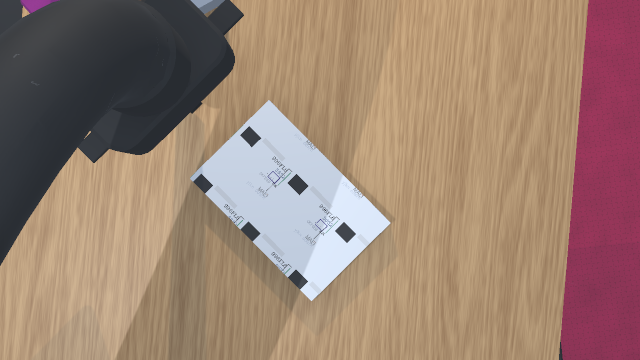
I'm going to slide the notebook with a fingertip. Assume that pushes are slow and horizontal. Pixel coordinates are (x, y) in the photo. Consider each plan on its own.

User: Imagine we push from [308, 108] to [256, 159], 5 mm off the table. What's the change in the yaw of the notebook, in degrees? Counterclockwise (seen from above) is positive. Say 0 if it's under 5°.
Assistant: 24

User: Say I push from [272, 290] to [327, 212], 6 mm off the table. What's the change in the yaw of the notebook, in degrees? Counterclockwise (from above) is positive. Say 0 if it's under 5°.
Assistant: 30

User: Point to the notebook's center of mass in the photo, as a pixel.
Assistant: [290, 200]
